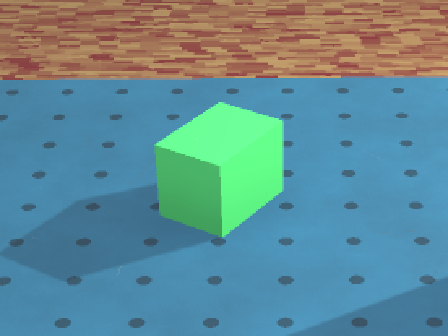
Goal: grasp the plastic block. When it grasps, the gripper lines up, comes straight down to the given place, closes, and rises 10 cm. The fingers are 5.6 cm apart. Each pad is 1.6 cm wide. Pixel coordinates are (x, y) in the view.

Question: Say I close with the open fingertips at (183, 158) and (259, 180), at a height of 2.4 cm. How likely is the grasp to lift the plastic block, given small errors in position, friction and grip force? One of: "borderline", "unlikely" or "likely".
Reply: likely
